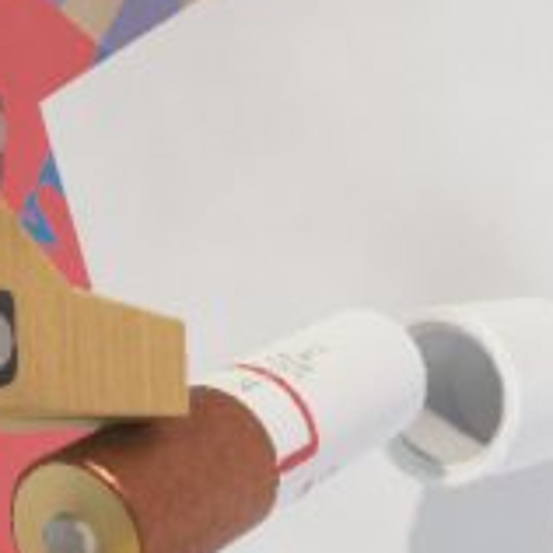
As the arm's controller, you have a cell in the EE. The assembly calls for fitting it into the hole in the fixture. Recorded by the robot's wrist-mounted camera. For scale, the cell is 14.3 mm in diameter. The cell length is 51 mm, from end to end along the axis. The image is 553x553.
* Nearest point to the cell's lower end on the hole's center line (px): [385, 409]
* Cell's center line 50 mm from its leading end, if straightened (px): [15, 436]
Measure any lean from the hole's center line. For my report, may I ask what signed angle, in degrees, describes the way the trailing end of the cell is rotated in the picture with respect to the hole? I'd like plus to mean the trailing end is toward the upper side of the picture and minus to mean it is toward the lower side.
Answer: -10.4°
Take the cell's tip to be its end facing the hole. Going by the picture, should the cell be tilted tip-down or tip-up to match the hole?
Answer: tip-down
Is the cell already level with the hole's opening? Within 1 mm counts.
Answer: No
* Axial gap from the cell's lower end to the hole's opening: 10.7 mm
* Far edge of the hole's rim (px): [382, 408]
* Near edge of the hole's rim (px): [496, 388]
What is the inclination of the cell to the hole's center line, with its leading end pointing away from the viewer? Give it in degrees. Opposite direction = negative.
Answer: 3.9
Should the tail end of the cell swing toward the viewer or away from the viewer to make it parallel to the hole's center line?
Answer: Away
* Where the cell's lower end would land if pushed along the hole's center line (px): [420, 364]
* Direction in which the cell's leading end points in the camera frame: [0.47, -0.35, 0.81]
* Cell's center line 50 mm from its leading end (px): [74, 540]
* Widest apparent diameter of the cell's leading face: 134 px
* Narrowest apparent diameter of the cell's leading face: 113 px
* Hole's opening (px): [438, 398]
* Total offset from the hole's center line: 4.3 mm
